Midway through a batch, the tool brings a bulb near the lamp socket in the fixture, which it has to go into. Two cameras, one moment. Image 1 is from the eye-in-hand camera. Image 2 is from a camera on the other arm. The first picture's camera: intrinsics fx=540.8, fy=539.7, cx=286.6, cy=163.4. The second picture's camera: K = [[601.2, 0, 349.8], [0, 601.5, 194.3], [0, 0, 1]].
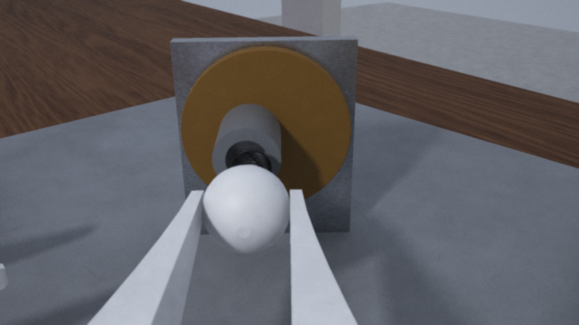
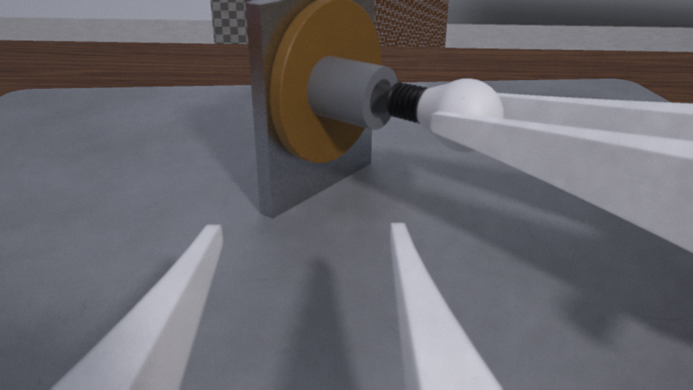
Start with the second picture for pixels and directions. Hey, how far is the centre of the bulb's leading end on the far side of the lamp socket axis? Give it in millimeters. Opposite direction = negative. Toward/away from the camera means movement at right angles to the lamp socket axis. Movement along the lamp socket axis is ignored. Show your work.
The second picture: leading end at [395, 99], lamp socket at [381, 98]
The first picture: leading end at [252, 165], lamp socket at [246, 160]
Let g be the gap along the axis, d the offset away from the second picture's camera, and s the offset downward in the second picture
s ≈ -1.0 mm
In the second picture it looks 5.5 mm out along the axis: 0.85 g + 0.53 d = 5.5
In the first picture it looks 2.1 mm across the axis (right is positive): 0.98 d - 0.2 s = 2.1
Solving: g = 5.3 mm, d = 1.9 mm
Answer: 1.9

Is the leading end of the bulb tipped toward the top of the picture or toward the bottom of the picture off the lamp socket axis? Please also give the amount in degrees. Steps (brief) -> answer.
Leading end at [395, 99]
20 mm back along its center line: [441, 109]
If it were straight, that would be at [441, 109]
The difference has a component of 0.6 px toward the bottom of the picture
At about 2.76 px/mm, that's 0.6 / 2.76 = 0.2 mm
Its back end leans asin(0.2 / 20) = 1° that way, so its leading end points toward the top of the picture
Answer: up, 1°

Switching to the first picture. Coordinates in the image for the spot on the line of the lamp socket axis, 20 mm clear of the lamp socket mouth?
[243, 185]

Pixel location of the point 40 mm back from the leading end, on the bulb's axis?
[244, 226]

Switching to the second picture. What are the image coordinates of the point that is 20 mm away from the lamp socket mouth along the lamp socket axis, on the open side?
[426, 108]

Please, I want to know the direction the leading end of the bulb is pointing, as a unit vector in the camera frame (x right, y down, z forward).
[-0.80, -0.28, 0.54]

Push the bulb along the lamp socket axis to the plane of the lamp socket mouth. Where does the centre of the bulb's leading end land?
[384, 96]

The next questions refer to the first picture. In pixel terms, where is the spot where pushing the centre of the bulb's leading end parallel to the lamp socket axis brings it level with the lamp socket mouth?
[252, 159]
